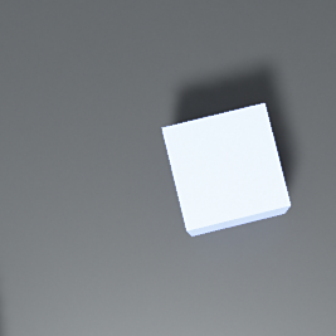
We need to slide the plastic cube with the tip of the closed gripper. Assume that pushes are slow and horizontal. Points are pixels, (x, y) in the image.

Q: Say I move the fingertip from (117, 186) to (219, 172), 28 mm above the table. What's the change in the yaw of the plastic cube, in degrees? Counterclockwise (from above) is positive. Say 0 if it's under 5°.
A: 0
